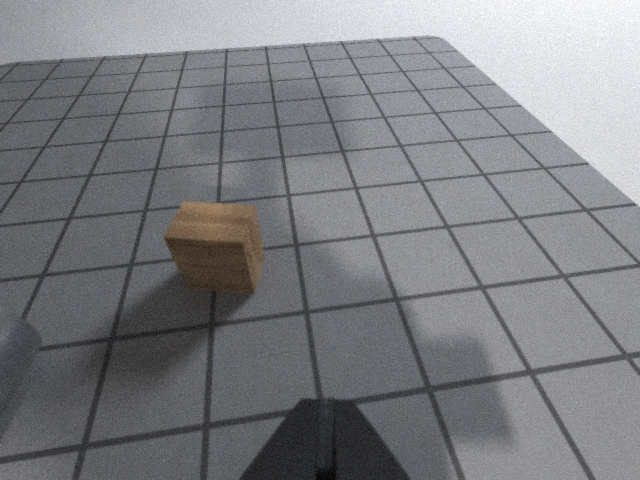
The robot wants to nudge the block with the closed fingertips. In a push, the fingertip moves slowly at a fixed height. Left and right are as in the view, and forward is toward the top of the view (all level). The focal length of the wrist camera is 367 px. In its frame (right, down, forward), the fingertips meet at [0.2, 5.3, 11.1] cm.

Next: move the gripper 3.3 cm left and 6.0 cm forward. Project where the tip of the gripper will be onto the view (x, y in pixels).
[243, 265]

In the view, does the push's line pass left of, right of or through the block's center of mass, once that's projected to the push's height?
Right of it

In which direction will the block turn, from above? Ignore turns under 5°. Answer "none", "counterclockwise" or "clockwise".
counterclockwise

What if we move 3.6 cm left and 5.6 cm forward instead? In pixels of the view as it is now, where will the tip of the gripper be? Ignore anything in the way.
[236, 272]
